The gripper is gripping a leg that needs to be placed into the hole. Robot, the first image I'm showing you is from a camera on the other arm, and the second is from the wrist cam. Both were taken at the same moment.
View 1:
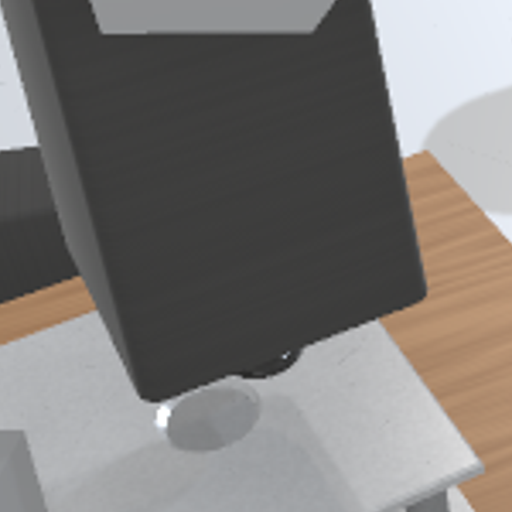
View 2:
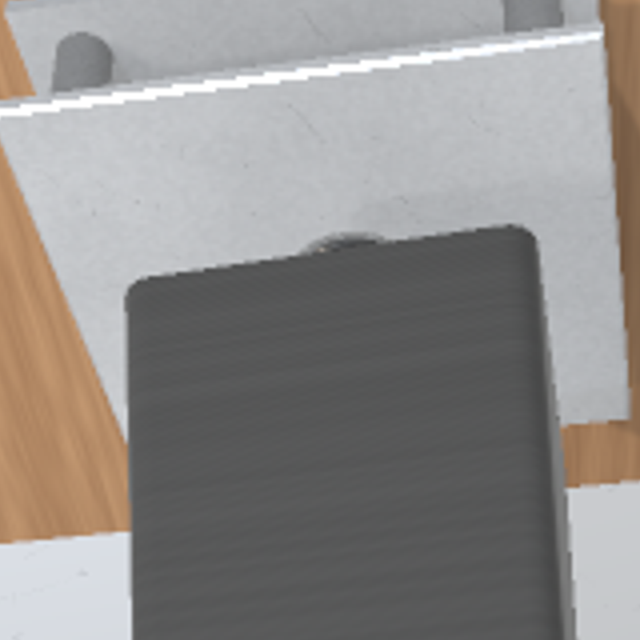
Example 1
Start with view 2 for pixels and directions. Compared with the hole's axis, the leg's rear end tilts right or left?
right
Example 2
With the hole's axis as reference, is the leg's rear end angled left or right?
right
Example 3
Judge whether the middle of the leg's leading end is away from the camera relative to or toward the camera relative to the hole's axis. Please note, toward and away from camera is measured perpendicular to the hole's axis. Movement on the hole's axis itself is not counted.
toward
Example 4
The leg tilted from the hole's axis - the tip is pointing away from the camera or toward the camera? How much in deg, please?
away, 1 degree
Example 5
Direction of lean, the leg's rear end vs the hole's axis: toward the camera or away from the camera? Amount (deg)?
toward, 1 degree
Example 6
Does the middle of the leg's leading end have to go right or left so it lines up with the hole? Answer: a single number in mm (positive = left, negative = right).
0
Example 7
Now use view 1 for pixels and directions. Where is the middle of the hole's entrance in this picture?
[208, 413]
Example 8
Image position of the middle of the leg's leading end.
[261, 350]
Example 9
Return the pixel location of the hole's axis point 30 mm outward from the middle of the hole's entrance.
[143, 205]
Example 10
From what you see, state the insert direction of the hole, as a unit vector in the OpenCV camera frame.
[0.10, 0.74, 0.66]
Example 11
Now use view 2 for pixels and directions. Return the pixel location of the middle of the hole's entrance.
[354, 282]
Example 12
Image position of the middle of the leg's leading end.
[353, 278]
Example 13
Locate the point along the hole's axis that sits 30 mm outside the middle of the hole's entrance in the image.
[352, 549]
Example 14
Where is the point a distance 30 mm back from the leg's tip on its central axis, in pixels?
[366, 560]
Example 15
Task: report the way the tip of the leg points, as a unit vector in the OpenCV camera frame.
[-0.04, -0.81, 0.59]
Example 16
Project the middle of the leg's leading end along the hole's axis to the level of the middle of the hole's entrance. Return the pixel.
[353, 218]
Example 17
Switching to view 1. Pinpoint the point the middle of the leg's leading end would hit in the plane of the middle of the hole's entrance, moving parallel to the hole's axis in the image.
[273, 395]
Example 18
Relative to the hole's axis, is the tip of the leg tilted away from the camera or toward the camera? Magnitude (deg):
away, 2 degrees
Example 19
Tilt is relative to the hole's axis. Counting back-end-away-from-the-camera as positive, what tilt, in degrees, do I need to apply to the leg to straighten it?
2 degrees
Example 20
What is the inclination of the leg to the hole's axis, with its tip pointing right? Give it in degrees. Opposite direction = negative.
-1
